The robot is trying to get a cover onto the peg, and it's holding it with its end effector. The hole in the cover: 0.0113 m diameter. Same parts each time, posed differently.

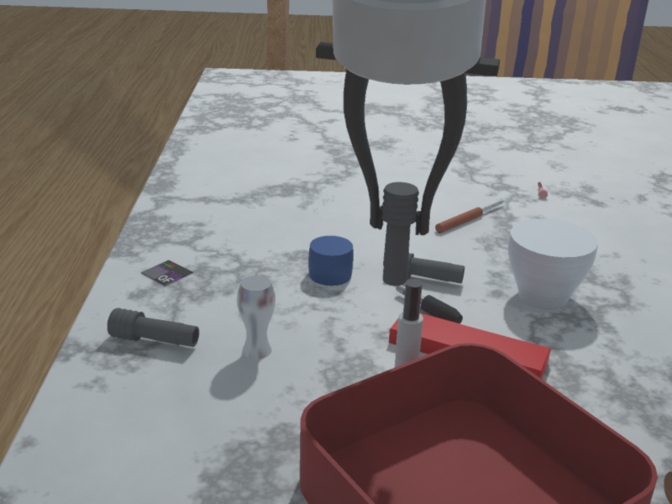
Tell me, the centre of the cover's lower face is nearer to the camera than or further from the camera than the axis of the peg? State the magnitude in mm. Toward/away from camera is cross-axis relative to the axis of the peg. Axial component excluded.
1 mm further
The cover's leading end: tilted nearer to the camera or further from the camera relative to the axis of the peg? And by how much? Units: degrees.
0°
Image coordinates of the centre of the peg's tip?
(414, 282)
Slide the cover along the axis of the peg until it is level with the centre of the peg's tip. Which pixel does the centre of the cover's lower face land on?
(394, 280)
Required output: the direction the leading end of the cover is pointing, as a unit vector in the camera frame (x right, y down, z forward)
[-0.03, 0.88, 0.47]

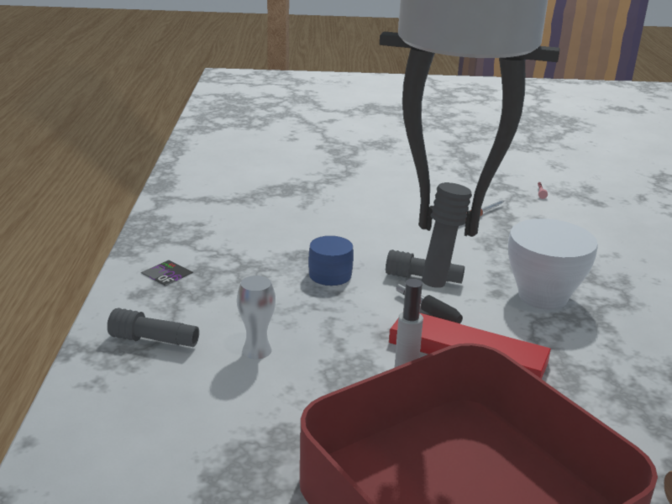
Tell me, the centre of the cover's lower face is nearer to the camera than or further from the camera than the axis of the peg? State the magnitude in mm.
1 mm nearer
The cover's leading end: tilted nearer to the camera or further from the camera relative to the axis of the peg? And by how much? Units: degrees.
4° nearer
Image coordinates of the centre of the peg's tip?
(414, 282)
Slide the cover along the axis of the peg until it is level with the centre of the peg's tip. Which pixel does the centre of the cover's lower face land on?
(433, 285)
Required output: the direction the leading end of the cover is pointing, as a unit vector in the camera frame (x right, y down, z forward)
[-0.15, 0.90, 0.41]

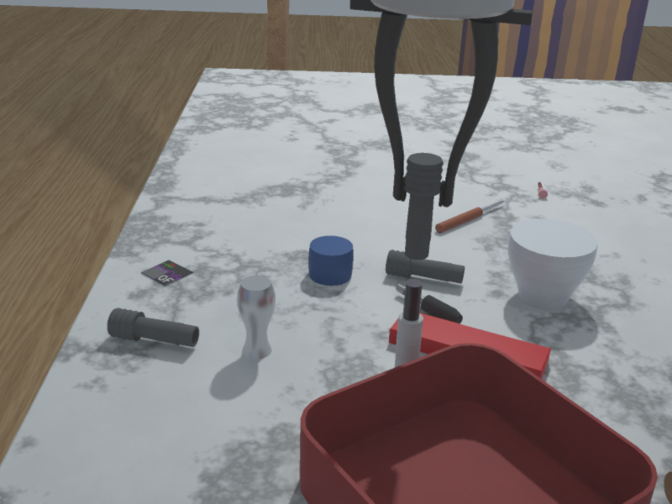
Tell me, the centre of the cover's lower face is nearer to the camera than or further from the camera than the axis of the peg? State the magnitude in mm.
0 mm
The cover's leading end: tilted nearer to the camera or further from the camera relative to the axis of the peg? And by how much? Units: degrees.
0°
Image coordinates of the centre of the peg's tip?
(414, 282)
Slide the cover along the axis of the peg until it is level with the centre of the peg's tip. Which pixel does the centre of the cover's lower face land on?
(414, 282)
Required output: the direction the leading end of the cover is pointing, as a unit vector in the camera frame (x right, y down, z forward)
[-0.03, 0.88, 0.47]

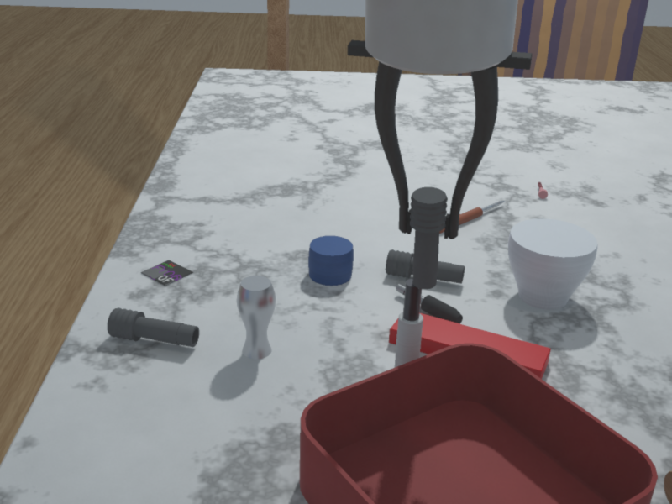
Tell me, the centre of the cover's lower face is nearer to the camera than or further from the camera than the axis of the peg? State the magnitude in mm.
0 mm
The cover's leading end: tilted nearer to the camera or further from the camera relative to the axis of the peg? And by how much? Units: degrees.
6° further
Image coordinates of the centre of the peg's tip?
(414, 282)
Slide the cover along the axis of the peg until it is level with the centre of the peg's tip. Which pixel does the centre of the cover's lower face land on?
(424, 283)
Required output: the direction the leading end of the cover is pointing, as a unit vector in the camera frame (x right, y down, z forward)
[0.02, 0.83, 0.56]

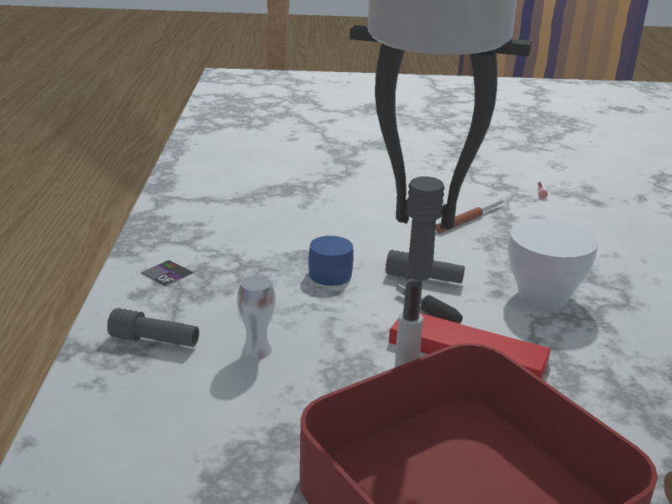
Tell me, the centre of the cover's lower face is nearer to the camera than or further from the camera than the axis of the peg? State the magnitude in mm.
2 mm further
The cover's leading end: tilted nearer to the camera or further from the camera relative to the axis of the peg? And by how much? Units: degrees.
3° further
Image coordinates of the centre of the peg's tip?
(414, 282)
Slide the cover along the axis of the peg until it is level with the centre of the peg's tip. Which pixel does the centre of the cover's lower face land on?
(419, 282)
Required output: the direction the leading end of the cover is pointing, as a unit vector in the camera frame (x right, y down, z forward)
[-0.01, 0.86, 0.51]

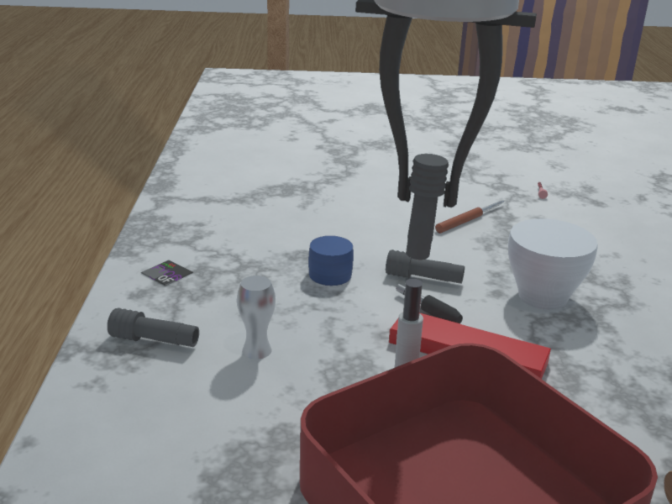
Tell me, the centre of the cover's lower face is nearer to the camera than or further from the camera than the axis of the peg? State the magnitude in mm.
4 mm further
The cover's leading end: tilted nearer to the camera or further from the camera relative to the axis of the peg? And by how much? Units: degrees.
1° nearer
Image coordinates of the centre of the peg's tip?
(414, 282)
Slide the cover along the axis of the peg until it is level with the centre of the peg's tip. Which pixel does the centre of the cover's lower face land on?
(415, 279)
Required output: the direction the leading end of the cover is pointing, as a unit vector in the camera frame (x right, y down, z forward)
[-0.08, 0.88, 0.46]

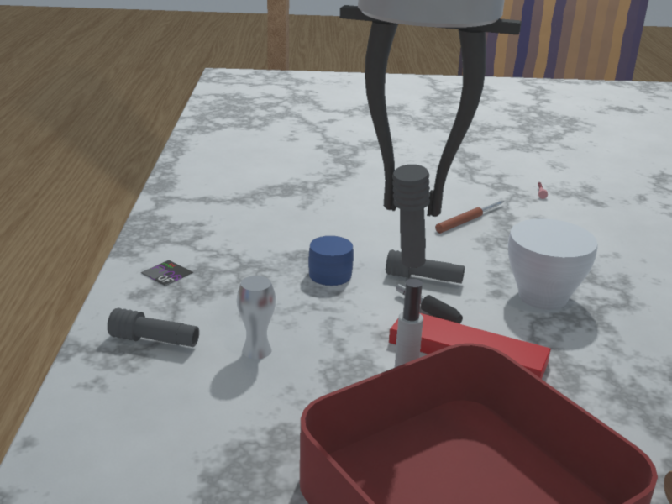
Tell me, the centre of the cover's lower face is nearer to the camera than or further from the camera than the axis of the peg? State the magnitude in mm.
0 mm
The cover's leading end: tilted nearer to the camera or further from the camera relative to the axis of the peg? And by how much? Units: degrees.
8° further
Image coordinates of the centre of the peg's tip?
(414, 282)
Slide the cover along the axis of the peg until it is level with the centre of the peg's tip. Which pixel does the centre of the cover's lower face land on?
(411, 282)
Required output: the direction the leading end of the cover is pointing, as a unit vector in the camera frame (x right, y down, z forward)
[0.08, 0.81, 0.57]

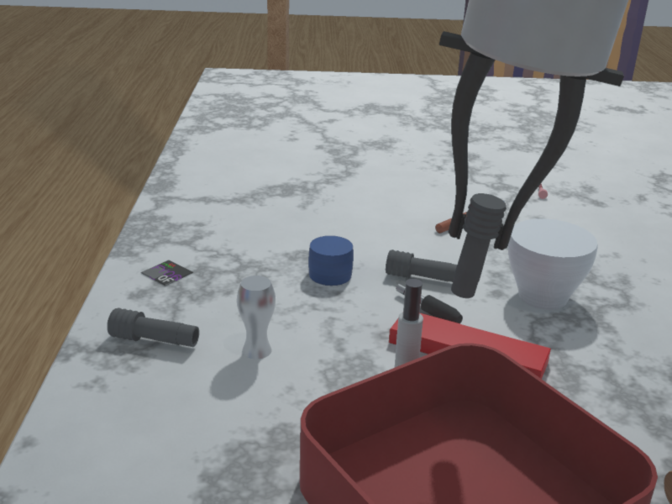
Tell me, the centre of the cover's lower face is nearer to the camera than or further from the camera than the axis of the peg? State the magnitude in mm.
7 mm nearer
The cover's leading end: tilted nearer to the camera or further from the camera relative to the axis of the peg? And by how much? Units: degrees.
0°
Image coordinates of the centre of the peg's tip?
(414, 282)
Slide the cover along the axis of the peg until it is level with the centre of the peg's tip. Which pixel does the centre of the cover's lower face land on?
(462, 293)
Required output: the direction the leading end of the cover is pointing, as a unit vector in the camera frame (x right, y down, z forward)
[-0.16, 0.86, 0.49]
